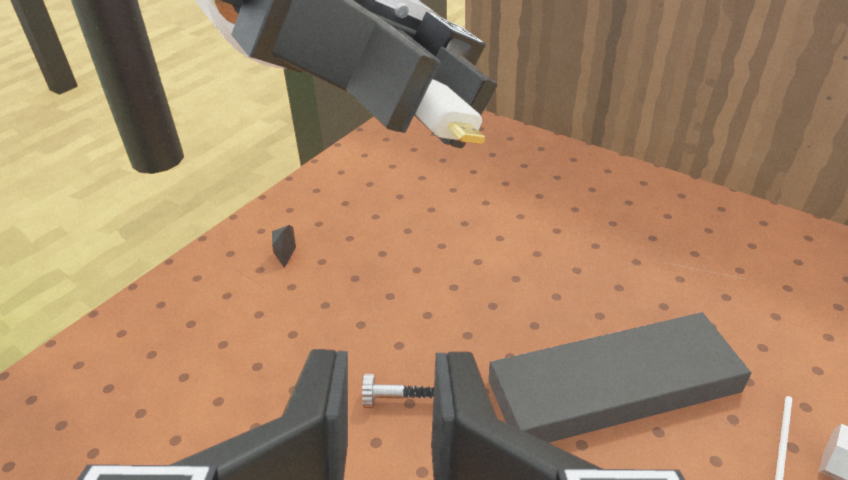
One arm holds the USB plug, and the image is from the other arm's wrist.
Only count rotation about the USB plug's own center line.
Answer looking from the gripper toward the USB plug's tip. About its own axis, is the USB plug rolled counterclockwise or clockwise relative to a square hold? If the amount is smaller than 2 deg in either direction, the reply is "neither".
clockwise
